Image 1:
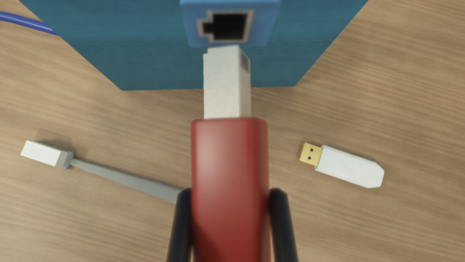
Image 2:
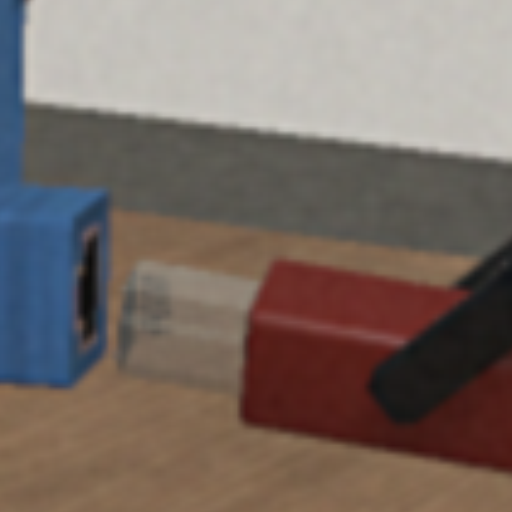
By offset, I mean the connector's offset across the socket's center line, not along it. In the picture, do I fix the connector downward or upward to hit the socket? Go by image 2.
Fix it upward in the picture.
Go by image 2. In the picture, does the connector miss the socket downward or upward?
It misses downward in the picture.
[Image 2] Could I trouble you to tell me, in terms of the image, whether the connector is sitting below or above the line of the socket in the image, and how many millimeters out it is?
Below, 3.0 mm
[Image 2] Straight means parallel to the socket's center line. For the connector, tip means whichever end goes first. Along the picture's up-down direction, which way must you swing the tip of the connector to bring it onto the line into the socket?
Downward
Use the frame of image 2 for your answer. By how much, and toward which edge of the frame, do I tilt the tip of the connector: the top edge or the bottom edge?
6.1° toward the bottom edge
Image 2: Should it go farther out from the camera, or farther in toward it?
Farther in toward the camera, 0.8 mm.
